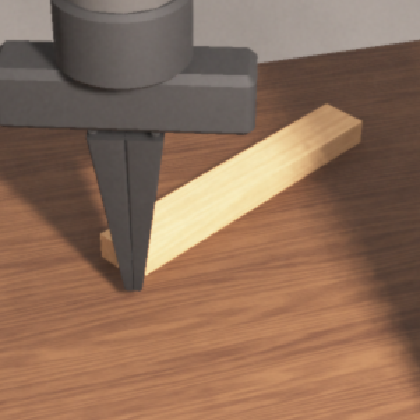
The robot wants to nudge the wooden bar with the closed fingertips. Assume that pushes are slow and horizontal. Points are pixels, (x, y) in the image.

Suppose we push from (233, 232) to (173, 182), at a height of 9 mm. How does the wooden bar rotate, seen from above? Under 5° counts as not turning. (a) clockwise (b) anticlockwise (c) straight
a
